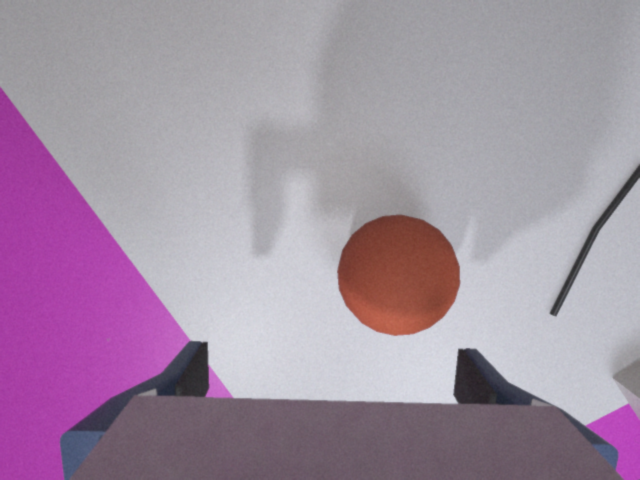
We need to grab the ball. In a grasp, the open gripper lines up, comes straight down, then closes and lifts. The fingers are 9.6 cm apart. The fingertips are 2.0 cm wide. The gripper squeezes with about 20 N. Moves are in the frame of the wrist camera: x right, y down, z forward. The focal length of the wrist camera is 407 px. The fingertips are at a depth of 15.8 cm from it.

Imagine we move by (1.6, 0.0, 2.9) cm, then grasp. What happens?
A finger catches its edge, and pushes it aside.

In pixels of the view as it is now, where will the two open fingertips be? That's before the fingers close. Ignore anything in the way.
(260, 345) and (468, 351)

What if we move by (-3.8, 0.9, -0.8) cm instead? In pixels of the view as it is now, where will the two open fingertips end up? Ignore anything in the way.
(101, 394) and (360, 401)

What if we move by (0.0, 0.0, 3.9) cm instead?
(231, 340) and (428, 345)

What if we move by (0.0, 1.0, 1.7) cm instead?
(219, 375) and (442, 381)

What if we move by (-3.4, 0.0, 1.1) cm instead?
(135, 356) and (366, 363)

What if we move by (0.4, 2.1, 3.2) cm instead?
(235, 389) and (439, 394)

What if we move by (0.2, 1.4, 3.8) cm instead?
(234, 369) and (432, 375)

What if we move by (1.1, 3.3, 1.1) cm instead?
(242, 435) and (472, 441)

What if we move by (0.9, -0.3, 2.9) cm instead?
(246, 339) and (454, 345)
